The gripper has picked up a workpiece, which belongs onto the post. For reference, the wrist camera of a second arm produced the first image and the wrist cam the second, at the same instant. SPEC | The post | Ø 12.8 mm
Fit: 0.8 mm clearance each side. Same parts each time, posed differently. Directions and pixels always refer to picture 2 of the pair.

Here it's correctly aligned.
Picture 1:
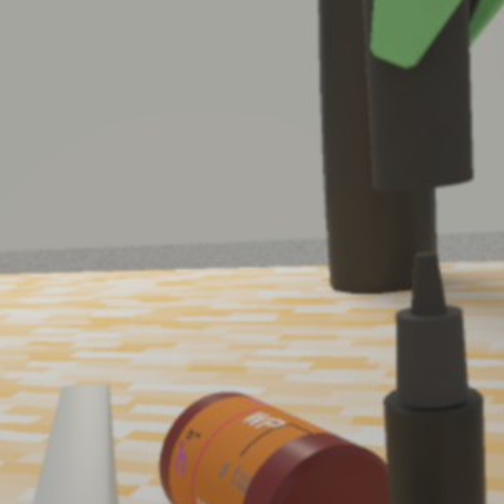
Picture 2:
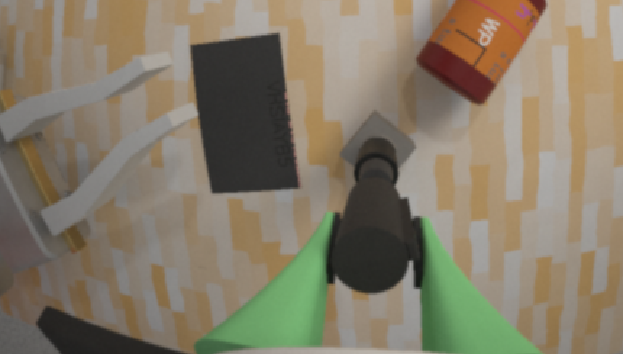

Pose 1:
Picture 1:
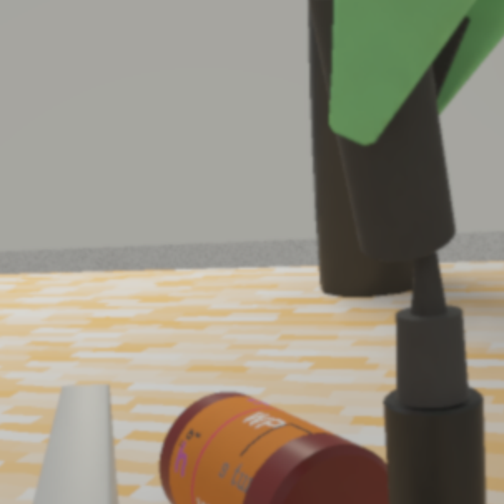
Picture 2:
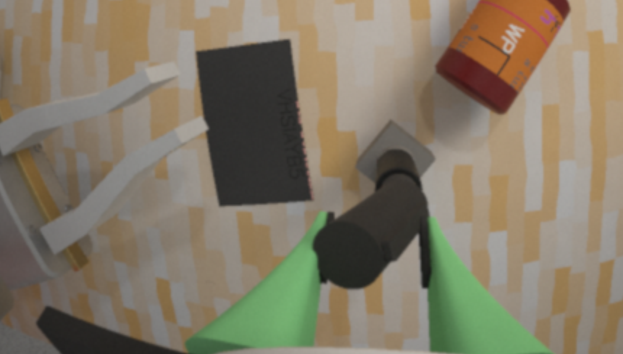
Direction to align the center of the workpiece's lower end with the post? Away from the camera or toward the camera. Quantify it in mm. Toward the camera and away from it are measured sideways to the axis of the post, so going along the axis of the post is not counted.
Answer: away, 3 mm
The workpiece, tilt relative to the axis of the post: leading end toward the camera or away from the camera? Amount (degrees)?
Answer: away, 4 degrees
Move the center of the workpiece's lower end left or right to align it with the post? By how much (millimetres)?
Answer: 0 mm
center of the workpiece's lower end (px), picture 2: (402, 205)

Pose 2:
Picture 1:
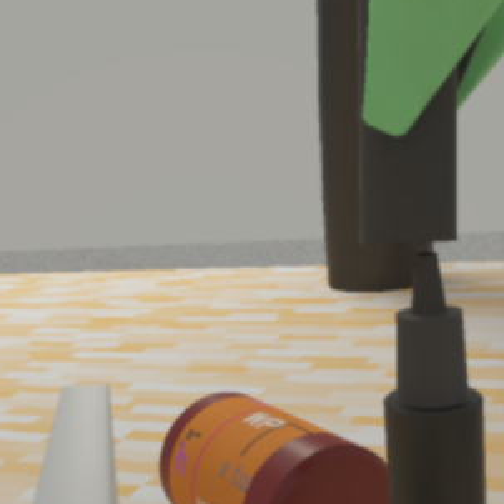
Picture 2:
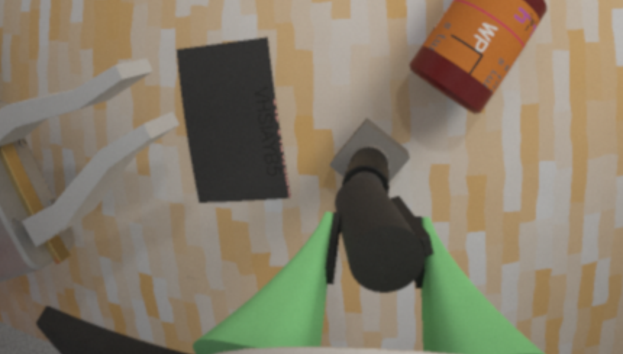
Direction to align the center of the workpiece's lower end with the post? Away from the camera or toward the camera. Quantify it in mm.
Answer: away, 3 mm
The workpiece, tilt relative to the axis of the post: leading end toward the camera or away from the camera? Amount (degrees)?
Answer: away, 2 degrees
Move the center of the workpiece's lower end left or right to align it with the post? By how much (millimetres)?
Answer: 0 mm
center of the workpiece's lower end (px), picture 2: (361, 202)

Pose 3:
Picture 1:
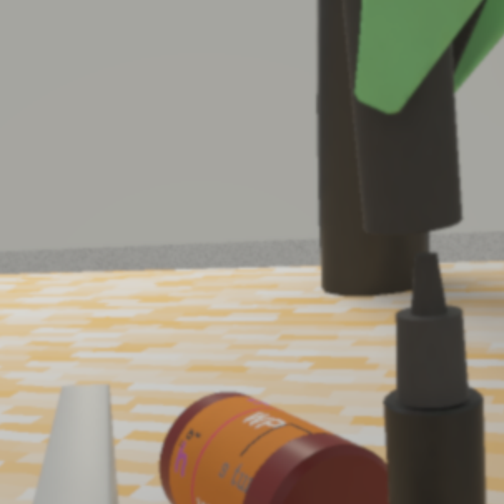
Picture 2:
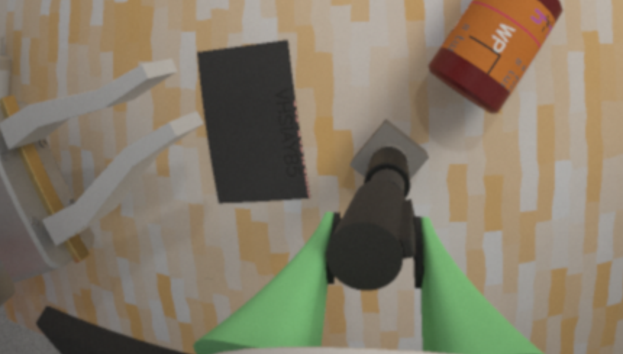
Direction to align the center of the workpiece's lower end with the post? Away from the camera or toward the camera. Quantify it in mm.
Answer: away, 1 mm
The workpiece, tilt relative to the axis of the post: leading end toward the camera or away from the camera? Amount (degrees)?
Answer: away, 1 degree
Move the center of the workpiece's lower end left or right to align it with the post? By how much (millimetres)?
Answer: right, 2 mm
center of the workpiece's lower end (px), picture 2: (379, 205)

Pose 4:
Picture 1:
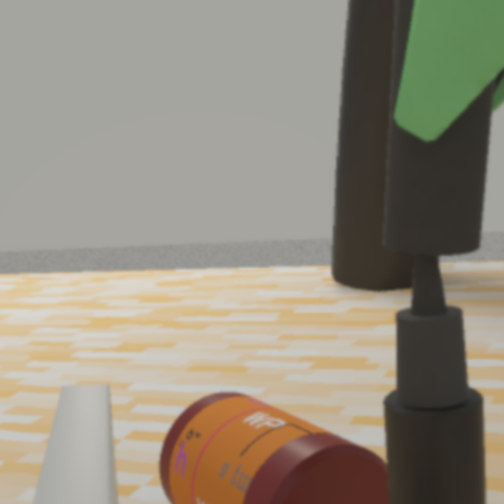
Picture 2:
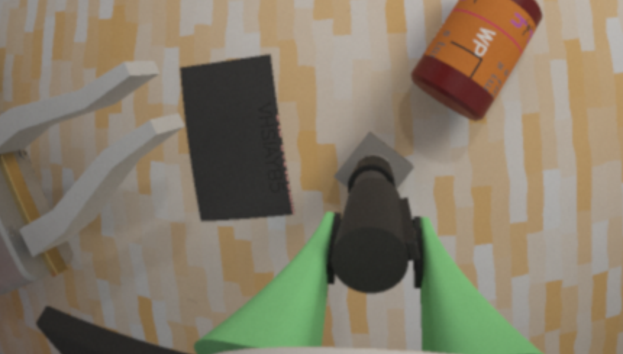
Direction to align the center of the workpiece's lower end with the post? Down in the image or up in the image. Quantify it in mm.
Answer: 0 mm
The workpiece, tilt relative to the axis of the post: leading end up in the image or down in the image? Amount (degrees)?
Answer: up, 6 degrees
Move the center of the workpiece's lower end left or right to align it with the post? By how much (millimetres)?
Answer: left, 1 mm
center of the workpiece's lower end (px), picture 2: (374, 202)
